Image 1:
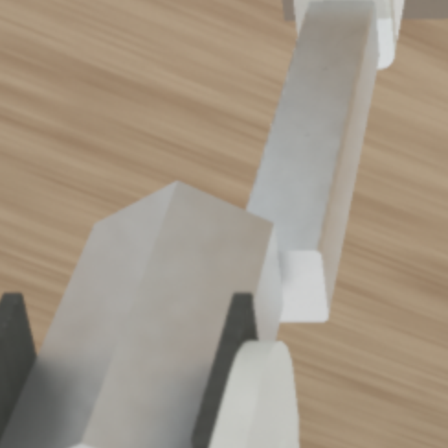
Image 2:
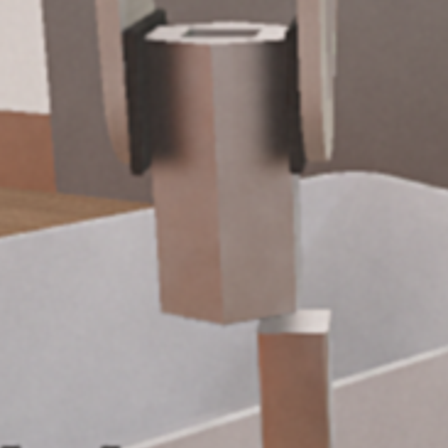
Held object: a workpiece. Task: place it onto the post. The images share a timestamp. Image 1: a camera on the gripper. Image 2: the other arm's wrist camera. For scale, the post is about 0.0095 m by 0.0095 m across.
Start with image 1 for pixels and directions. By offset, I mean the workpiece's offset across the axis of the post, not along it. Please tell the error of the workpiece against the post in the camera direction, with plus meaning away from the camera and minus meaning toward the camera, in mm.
-1 mm
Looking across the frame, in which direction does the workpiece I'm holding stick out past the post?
To the left.
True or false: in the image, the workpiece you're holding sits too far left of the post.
True
